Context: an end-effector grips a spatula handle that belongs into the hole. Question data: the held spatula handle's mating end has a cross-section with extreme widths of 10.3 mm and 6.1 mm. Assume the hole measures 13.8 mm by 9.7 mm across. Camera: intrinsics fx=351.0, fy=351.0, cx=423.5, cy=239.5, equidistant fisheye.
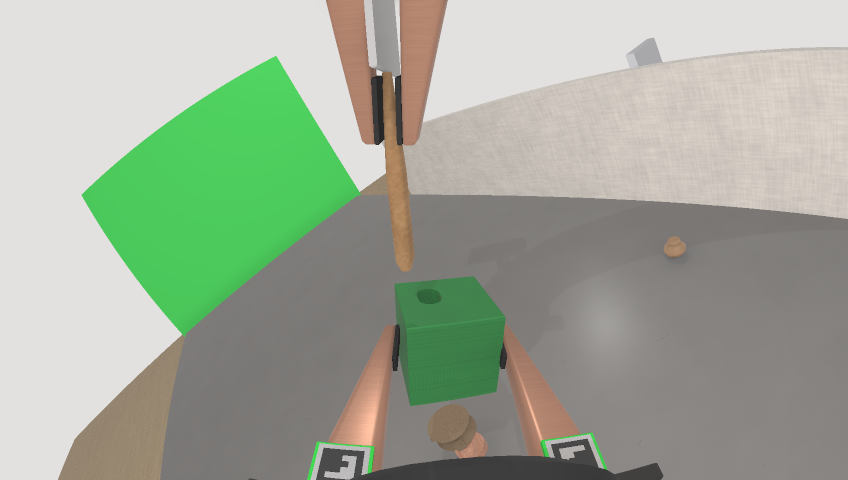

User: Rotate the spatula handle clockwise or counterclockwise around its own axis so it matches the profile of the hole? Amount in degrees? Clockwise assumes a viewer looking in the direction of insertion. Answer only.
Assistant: 20° counterclockwise
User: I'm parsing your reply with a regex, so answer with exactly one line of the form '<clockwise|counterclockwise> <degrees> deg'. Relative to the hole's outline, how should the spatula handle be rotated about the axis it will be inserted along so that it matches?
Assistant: counterclockwise 20 deg
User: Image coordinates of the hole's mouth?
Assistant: (428, 296)
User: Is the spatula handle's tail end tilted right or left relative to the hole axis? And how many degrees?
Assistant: 4° left
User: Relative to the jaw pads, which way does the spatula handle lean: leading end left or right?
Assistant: Right
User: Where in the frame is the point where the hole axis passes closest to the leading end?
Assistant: (428, 258)
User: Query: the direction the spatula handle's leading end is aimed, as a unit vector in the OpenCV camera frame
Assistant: [0.08, 0.94, 0.33]
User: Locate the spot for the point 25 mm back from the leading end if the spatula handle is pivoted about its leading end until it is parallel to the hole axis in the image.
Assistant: (404, 202)
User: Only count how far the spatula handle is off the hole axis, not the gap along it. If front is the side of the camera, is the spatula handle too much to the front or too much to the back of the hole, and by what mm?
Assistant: Too much to the front, 9.3 mm.
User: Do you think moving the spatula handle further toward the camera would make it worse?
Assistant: Yes
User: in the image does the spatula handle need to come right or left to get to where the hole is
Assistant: right
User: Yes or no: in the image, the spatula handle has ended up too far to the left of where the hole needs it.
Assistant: Yes
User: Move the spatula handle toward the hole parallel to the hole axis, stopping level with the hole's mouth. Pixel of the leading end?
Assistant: (408, 307)
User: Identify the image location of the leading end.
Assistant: (406, 268)
